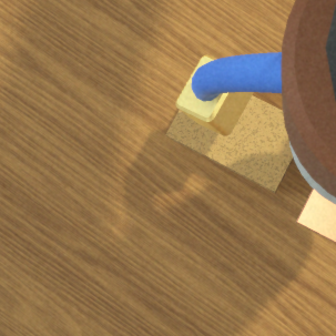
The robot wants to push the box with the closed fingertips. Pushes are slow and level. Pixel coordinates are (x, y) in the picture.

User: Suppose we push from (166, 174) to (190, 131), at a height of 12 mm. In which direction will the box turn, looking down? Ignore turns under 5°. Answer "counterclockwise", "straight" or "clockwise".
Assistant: clockwise

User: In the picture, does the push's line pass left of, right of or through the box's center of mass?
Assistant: Left of it

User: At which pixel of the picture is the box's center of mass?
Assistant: (239, 132)
